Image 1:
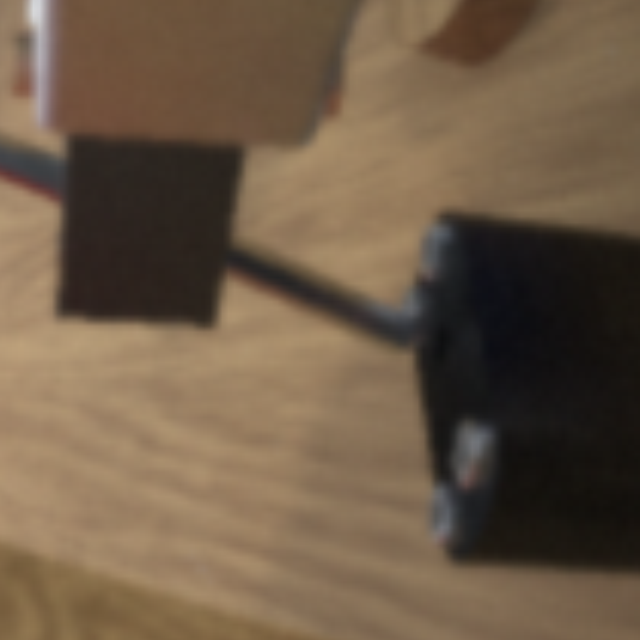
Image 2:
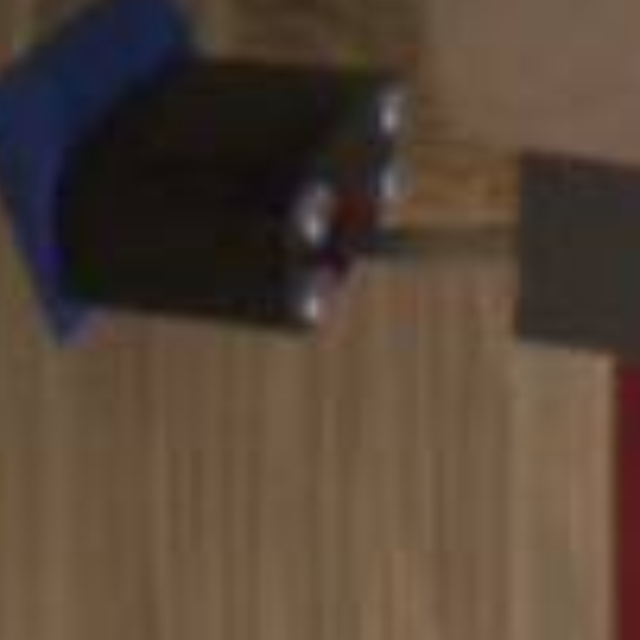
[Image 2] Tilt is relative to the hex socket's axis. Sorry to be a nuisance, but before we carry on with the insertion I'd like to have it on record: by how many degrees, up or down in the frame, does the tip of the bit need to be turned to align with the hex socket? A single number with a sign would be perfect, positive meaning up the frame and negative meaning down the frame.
+8°
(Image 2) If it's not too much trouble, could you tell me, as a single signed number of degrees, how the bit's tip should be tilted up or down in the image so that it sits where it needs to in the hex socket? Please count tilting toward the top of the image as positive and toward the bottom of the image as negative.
+8°
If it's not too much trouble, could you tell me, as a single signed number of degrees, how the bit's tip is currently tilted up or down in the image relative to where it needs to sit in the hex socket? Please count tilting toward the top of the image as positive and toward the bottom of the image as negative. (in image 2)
-8°
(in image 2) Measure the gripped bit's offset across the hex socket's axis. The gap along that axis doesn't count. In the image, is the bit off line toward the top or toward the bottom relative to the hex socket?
Toward the bottom
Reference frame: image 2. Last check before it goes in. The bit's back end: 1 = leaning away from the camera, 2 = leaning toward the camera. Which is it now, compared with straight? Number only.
2
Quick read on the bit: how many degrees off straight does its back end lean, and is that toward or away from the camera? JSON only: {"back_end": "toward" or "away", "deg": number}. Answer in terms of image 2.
{"back_end": "toward", "deg": 19}
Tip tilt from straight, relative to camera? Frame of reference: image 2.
19° away from the camera.
